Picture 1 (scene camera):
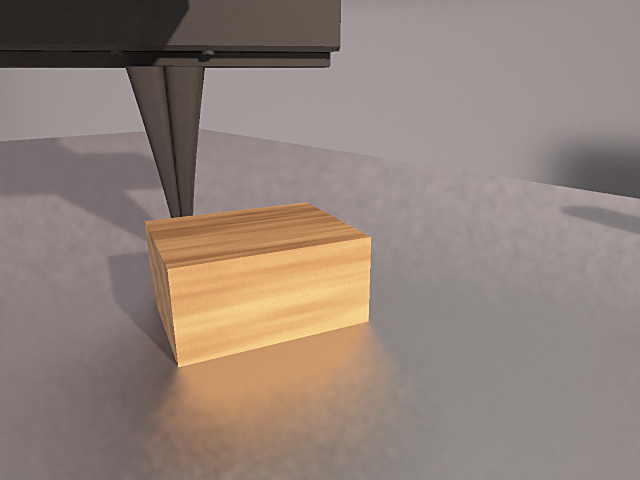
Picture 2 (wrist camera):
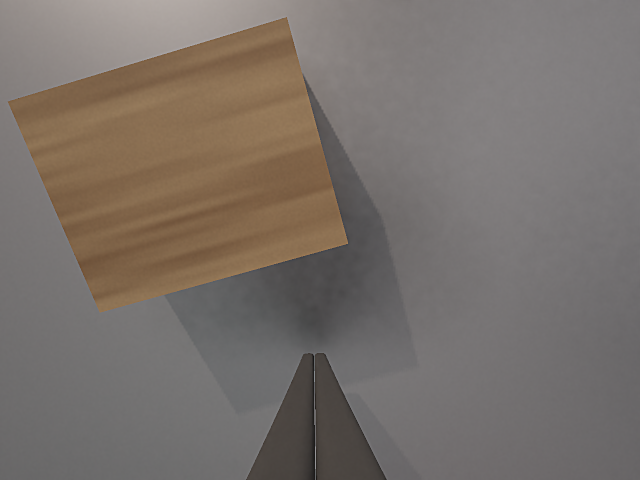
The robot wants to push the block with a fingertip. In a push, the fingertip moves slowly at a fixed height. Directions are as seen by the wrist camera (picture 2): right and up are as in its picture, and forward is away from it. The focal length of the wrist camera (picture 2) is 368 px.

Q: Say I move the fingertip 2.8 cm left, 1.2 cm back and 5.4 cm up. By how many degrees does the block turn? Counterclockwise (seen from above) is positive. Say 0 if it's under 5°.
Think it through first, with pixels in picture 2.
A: The push goes from (314, 370) to (215, 193).
In picture 2, it goes mostly up.
The center of mass is at (205, 173).
The push's line passes through the center of mass.
Pushing up, through the center of mass, slides it with almost no turn.
Answer: 0

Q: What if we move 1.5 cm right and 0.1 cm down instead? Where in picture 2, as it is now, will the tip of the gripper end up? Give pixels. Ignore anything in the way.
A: (362, 374)

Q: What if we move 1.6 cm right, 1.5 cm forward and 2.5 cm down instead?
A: (361, 427)

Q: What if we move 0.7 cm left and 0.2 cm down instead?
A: (292, 378)
